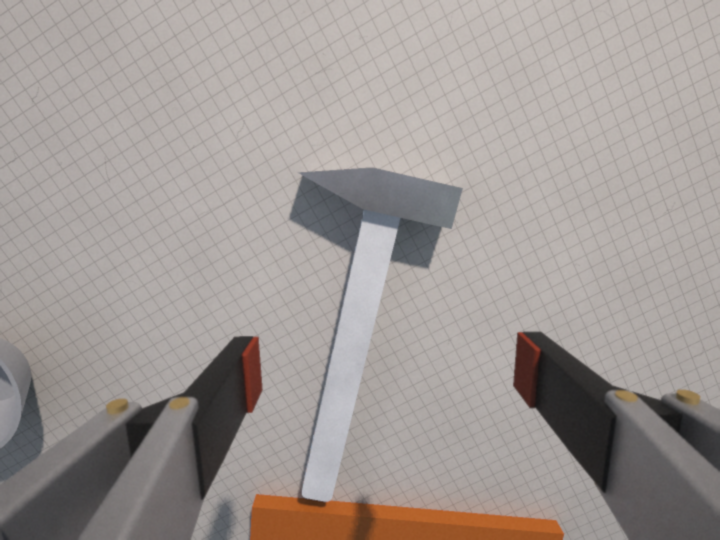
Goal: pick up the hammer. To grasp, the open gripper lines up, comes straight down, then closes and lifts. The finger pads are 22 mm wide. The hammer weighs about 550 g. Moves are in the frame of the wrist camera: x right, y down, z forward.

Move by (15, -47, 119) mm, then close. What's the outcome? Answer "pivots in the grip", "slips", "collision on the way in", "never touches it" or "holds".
never touches it

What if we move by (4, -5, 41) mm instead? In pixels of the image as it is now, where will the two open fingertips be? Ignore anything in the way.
(290, 332) and (489, 329)

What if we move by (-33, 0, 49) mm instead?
(219, 340) and (409, 337)

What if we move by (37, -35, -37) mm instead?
(360, 267) and (699, 262)

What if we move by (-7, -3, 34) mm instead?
(263, 339) and (470, 336)

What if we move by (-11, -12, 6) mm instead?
(235, 328) and (478, 324)

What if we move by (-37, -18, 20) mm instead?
(184, 308) and (407, 305)

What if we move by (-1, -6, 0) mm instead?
(259, 346) and (513, 342)

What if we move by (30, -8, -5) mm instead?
(341, 345) and (604, 341)
